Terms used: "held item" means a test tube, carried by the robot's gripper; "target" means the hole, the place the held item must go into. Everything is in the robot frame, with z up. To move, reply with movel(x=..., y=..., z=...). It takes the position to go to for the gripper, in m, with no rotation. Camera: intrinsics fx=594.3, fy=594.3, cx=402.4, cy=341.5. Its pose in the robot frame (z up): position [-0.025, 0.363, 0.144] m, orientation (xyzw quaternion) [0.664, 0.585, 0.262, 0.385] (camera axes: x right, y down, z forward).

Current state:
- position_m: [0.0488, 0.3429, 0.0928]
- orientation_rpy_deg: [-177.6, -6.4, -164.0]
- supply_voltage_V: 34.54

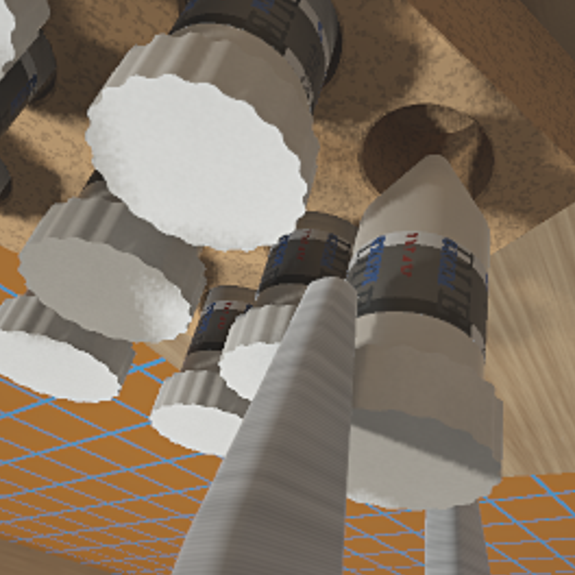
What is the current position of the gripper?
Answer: [0.0488, 0.3429, 0.0928]
